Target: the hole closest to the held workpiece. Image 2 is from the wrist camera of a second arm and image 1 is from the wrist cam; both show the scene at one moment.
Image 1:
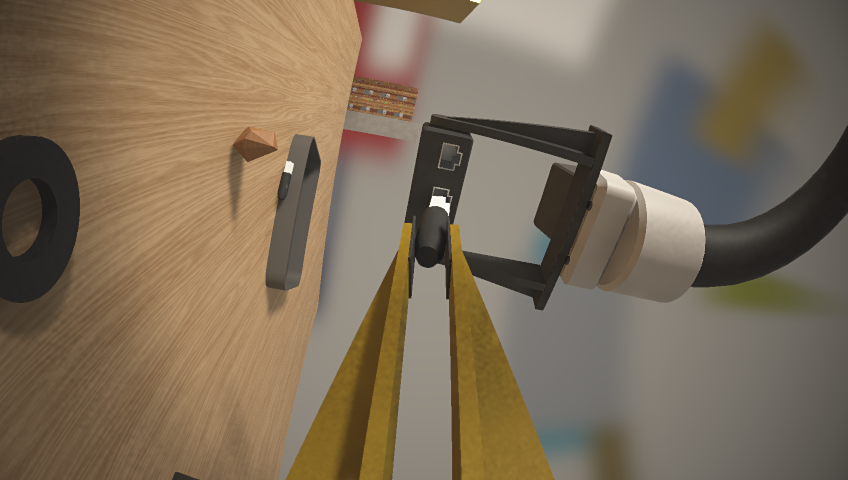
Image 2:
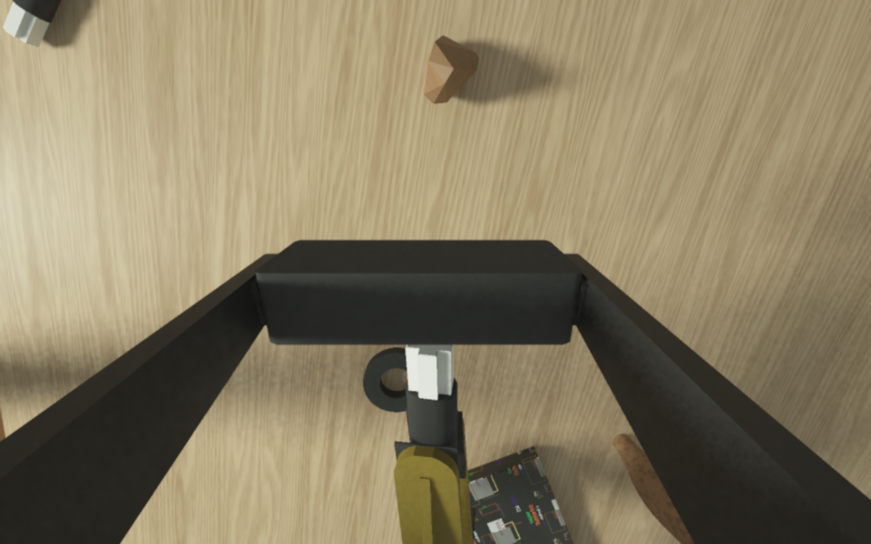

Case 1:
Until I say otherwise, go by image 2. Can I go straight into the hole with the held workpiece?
Not yet. Swing the held workpiece's tail end 6° to the near side, pivoting on its tip. Turn it 10° clockwise, as seen from its tail end. Shift the held workpiece 2 mm left. Then slide it straight in.
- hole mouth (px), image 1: (439, 199)
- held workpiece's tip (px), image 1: (438, 206)
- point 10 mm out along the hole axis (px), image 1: (439, 207)
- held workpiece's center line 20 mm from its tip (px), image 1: (434, 224)
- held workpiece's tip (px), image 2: (430, 341)
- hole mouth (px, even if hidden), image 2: (423, 324)
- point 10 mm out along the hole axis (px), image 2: (423, 357)
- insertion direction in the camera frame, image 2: [0.00, -0.93, -0.36]
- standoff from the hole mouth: 5 mm
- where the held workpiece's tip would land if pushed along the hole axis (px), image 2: (430, 324)
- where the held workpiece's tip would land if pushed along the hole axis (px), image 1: (438, 203)
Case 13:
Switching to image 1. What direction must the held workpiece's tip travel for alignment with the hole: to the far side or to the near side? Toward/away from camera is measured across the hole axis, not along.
near side
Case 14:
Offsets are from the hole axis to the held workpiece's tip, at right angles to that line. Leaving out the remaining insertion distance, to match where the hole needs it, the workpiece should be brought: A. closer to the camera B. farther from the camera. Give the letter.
A
